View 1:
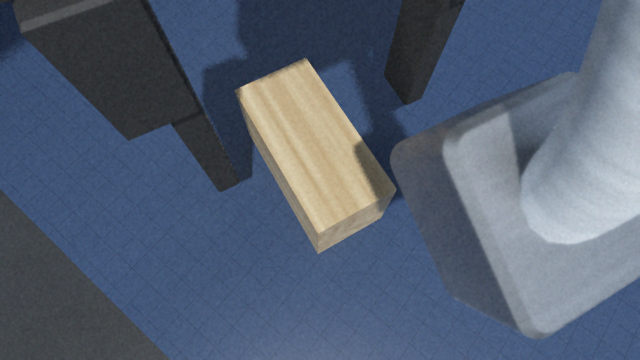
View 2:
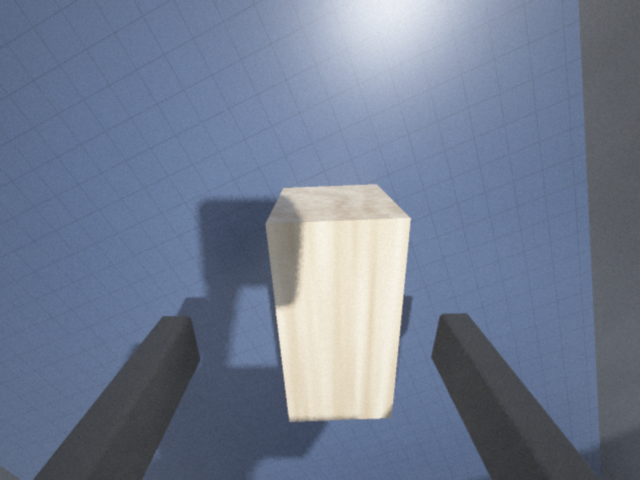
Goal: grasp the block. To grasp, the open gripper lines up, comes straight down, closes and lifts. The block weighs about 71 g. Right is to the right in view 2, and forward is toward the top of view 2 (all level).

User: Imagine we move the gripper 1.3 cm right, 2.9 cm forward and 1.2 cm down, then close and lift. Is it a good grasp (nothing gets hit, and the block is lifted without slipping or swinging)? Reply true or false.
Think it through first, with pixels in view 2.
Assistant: Open fingertips: [233, 250] and [469, 249]
Their height above the table: 1.9 cm
Way in: clear.
The fingers overlap it by 2.3 cm from their tips.
Width at the pads: 3.7 cm
Once gripped, the pads press on it head-on.
Weight: about 71 g
Center of mass: [335, 297], 1.9 cm horizontally from the middle of where it's gripped
The pads can hold that.
Answer: true

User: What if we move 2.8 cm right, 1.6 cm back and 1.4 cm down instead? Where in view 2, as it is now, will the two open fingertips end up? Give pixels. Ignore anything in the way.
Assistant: [281, 341] and [477, 339]

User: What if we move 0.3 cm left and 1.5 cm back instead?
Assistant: [196, 368] and [419, 365]

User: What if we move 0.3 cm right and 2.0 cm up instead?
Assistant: [181, 386] and [471, 383]

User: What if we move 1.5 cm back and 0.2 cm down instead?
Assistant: [205, 363] and [425, 361]

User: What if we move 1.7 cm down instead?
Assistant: [214, 307] and [417, 305]

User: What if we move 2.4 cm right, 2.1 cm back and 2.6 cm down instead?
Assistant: [278, 332] and [456, 330]
